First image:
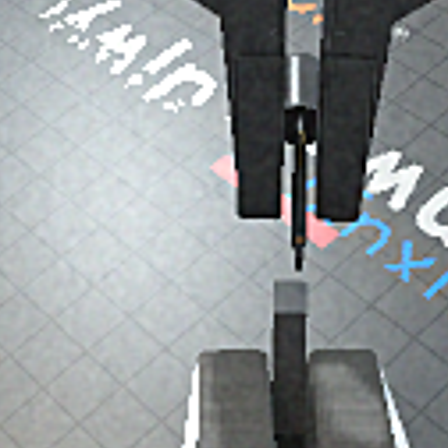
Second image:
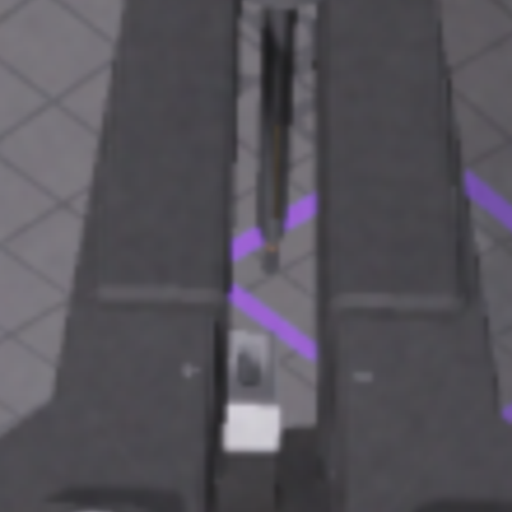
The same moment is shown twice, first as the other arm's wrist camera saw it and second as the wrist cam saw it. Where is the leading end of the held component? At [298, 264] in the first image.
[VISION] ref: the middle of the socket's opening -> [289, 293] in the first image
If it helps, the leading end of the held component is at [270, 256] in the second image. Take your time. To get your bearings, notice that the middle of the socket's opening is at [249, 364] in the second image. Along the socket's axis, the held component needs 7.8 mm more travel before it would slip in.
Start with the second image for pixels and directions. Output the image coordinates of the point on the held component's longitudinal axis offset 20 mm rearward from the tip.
[278, 57]
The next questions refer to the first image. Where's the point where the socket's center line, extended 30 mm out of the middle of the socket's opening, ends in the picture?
[292, 139]
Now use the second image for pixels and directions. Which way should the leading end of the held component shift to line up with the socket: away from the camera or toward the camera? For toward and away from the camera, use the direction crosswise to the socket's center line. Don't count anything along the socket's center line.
Toward
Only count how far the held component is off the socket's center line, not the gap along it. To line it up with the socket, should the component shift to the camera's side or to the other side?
the camera's side
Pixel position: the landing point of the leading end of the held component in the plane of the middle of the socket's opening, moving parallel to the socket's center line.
[267, 326]
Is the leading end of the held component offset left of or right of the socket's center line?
Right
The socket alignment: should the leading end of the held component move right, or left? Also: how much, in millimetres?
Left, 1 mm
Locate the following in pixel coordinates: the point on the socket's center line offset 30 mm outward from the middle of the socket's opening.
[258, 69]
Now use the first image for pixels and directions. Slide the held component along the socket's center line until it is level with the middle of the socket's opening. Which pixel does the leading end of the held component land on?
[298, 307]
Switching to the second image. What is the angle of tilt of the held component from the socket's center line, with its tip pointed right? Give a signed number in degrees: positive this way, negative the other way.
0
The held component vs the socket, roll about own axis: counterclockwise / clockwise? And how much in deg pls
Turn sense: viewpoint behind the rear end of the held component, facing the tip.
Hard to tell from this view: somewhere between 21° clockwise and 8° counterclockwise. A closer look or another angle would help.
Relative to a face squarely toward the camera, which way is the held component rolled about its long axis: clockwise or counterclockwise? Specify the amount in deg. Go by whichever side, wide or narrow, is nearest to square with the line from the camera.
Unclear from this view: probably between 9° clockwise and 20° counterclockwise. I'd look again from closer, or from another side.
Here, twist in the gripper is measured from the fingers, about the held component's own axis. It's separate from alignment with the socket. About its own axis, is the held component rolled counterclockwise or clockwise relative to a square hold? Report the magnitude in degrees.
Unclear from this view: probably between 7° clockwise and 21° counterclockwise. I'd look again from closer, or from another side.
